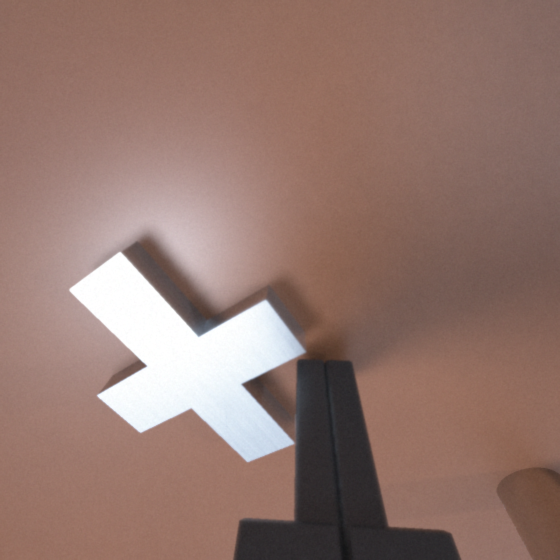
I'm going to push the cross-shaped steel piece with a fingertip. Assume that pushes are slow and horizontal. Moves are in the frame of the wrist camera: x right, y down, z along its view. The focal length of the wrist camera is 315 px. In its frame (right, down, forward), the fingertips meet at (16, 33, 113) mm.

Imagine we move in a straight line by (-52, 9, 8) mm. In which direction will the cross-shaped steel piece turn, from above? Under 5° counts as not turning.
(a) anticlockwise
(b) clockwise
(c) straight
b

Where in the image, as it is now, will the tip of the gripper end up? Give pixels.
(184, 388)

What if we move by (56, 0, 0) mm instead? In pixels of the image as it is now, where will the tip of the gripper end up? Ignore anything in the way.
(480, 372)
